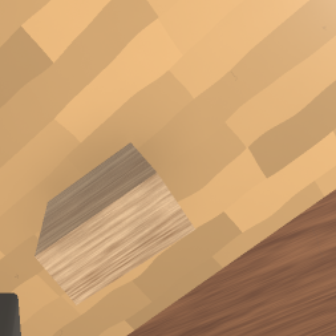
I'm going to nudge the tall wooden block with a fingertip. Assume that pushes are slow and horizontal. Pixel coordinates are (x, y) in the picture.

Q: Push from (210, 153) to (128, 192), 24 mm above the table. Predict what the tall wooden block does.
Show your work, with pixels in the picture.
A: In the picture, it goes mostly left.
The center of mass is at (107, 212). Projected to the push's height, it's at (105, 203).
The push's line passes through the center of mass.
Pushing left, through the center of mass, slides it with almost no turn.
Answer: It slides along with almost no turn.
